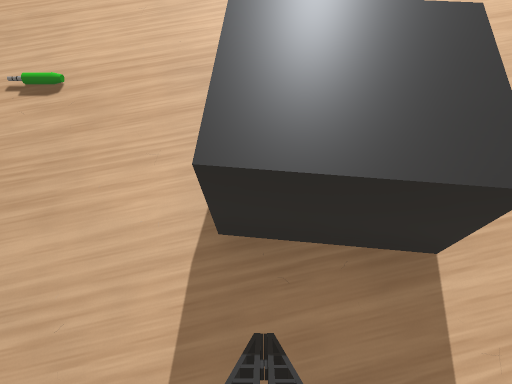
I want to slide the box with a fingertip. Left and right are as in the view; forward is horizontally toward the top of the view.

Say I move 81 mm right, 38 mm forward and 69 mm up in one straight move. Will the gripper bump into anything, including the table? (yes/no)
no
